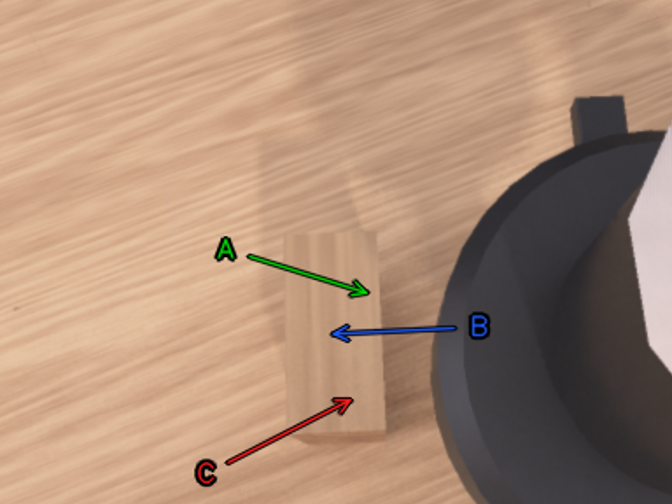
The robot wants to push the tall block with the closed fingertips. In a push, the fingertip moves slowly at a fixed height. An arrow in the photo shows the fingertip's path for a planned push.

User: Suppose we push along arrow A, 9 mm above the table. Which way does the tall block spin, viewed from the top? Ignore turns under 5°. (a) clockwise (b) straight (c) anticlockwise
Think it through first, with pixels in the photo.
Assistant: The push goes from [249, 256] to [366, 292].
In the photo, it goes mostly right.
The center of mass is at [339, 348]. Projected to the push's height, it's at [343, 358].
The push's line passes above the center of mass.
Pushing right, above the center of mass, turns it clockwise.
Answer: a
